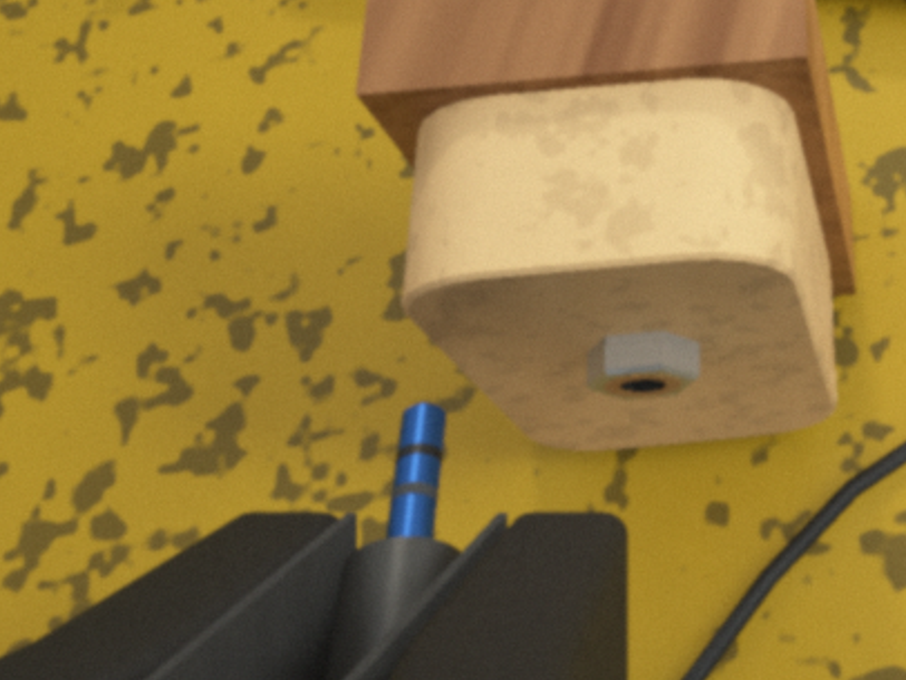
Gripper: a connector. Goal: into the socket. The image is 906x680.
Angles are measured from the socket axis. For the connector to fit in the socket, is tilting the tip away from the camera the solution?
No
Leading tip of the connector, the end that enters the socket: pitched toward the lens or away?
Away
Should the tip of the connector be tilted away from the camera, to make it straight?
No
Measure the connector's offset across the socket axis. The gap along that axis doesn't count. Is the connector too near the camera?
Yes
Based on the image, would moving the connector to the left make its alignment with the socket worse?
Yes
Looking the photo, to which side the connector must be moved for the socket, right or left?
Right
